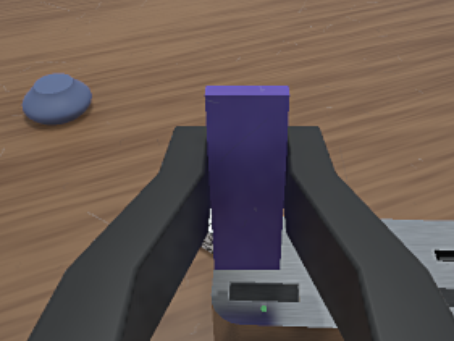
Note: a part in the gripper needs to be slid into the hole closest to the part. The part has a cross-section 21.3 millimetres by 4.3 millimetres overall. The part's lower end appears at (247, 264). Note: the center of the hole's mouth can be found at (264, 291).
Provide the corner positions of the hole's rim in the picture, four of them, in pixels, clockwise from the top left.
(229, 282), (298, 284), (299, 301), (228, 299)

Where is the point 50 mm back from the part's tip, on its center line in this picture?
(247, 147)

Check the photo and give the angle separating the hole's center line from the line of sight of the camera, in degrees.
35°

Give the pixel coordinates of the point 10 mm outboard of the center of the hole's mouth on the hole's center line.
(264, 273)

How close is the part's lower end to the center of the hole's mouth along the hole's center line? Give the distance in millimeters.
13 mm

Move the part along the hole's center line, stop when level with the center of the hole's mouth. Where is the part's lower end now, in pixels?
(247, 289)

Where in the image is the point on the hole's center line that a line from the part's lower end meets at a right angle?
(264, 267)

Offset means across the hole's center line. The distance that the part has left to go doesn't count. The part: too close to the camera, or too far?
Too far

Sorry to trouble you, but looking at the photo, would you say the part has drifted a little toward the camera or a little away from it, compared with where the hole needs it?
away

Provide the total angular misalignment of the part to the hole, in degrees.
0°
